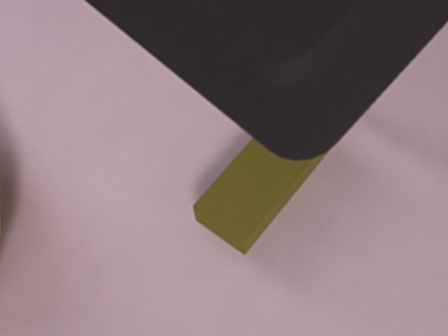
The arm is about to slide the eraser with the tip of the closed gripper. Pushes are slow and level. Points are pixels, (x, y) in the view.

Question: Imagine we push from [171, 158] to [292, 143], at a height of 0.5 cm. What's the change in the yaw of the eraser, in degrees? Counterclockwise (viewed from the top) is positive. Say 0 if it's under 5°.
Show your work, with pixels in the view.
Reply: In the view, it goes mostly right.
The center of mass is at [266, 174].
The push's line passes above the center of mass.
Pushing right, above the center of mass, turns it clockwise.
Answer: -24
